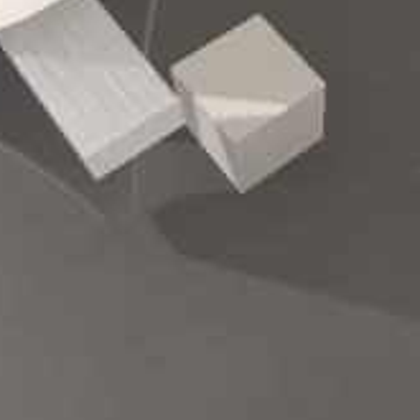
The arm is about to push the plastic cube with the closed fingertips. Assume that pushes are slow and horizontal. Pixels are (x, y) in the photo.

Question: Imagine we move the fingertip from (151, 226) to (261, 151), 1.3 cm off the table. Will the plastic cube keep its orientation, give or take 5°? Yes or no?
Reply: No
